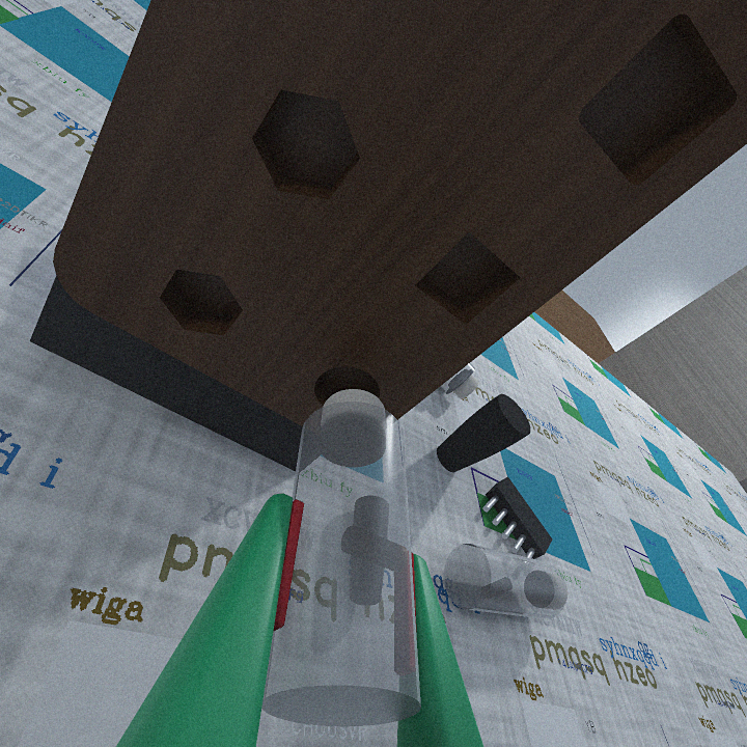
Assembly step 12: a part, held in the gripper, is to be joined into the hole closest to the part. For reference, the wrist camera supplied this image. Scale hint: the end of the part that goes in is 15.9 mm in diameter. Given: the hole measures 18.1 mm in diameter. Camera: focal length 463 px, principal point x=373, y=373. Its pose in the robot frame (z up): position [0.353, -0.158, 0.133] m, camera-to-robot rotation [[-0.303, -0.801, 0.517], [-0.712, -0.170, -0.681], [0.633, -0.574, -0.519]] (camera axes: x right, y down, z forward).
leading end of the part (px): x=353, y=410
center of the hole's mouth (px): x=347, y=391
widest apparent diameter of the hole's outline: 65 px
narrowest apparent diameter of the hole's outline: 47 px
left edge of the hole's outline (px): x=314, y=388
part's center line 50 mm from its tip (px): x=345, y=619
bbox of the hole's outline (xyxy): [314, 366, 379, 414]
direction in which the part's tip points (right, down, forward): [0.00, -0.67, 0.74]
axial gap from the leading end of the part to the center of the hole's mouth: 10.3 mm
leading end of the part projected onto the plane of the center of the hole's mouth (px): x=356, y=383
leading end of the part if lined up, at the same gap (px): x=344, y=419

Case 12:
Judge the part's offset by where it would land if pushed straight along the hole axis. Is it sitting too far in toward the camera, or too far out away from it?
Too far in toward the camera

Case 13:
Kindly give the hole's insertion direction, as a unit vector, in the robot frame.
[0.90, -0.43, 0.00]

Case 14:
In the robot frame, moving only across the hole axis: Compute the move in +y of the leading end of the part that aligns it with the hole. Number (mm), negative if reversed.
-0.1

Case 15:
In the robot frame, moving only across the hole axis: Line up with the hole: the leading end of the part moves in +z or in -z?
-z

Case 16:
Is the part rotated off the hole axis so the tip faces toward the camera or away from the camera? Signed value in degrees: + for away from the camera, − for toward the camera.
-1

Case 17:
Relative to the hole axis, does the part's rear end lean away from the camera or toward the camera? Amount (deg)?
away, 1°

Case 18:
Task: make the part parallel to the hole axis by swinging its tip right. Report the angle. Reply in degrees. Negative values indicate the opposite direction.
2
